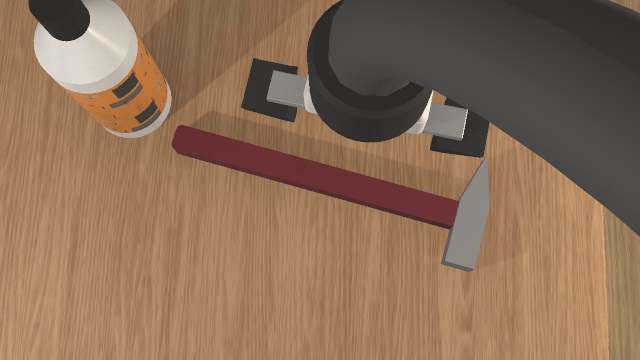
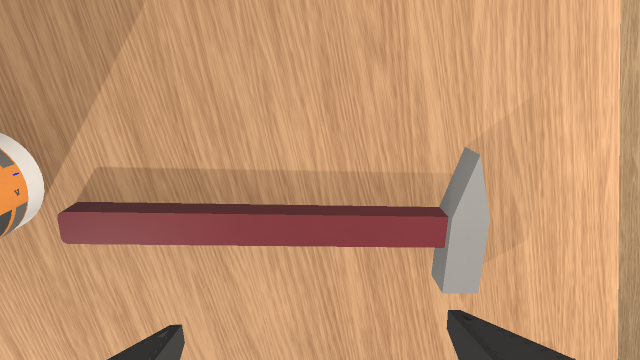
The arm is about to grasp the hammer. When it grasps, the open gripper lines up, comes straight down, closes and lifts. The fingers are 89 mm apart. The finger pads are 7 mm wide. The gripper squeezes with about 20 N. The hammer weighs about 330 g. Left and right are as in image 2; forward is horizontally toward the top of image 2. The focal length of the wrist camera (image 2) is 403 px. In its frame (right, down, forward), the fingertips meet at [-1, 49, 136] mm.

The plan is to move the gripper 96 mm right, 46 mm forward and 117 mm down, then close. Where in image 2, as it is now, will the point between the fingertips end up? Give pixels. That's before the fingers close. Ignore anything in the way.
[473, 131]

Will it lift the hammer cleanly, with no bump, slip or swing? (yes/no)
no

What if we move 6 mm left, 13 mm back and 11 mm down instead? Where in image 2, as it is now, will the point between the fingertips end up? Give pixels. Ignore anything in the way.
[300, 337]
